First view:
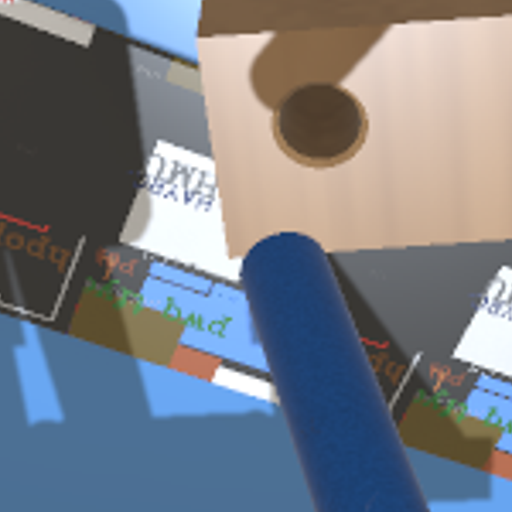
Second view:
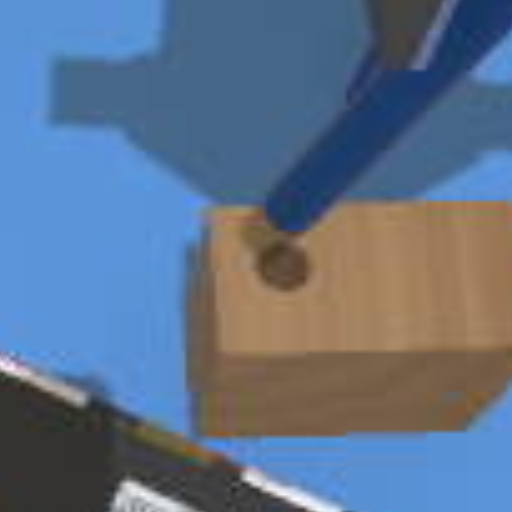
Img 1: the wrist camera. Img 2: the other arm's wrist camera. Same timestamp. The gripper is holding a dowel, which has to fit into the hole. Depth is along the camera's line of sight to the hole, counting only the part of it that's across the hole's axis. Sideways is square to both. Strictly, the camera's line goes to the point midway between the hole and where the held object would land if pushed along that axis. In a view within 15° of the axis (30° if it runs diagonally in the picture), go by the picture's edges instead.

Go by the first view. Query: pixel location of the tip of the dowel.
[284, 270]
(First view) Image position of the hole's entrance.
[319, 125]
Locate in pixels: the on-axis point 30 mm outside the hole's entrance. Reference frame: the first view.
[316, 255]
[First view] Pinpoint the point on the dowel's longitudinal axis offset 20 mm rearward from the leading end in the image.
[323, 379]
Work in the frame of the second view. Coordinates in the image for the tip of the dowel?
[289, 208]
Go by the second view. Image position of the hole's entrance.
[283, 263]
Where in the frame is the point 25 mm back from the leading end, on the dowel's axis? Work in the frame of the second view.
[352, 143]
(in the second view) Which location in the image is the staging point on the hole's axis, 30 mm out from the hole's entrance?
[312, 191]
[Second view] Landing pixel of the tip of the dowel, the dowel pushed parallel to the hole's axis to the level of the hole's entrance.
[264, 276]
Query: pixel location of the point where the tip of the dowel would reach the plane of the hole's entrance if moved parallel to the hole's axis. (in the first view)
[290, 146]
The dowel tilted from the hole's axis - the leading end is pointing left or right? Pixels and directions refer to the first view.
left
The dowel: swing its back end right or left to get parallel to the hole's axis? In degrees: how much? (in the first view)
13° left
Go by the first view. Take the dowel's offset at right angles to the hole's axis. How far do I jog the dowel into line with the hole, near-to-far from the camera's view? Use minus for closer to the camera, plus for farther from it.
-3.0 mm
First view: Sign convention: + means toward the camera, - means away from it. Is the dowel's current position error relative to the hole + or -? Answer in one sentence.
The error is -.
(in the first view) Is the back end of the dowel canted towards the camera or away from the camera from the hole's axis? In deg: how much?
1° away
